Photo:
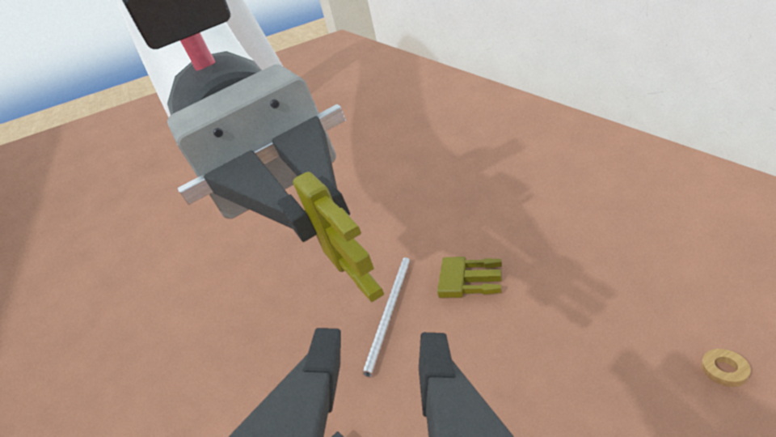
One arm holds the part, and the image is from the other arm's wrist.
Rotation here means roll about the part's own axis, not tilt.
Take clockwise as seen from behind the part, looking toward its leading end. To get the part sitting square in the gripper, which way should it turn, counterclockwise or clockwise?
clockwise
